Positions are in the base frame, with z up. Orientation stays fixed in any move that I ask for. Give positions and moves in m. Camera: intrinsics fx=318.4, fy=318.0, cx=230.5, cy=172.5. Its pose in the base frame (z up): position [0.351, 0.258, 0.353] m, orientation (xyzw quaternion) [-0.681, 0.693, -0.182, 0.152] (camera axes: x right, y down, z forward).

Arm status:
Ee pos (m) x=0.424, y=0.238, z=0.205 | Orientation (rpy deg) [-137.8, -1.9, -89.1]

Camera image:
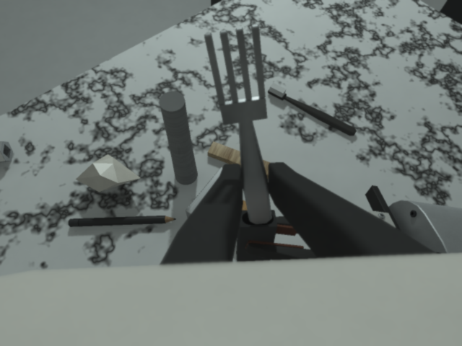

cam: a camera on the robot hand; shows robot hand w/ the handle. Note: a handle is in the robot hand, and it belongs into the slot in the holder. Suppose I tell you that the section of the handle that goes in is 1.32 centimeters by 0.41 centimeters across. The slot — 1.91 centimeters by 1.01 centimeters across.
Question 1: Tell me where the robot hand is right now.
x=0.424, y=0.238, z=0.205
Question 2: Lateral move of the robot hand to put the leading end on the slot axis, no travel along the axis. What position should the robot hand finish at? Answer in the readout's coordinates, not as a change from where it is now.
x=0.427, y=0.239, z=0.204
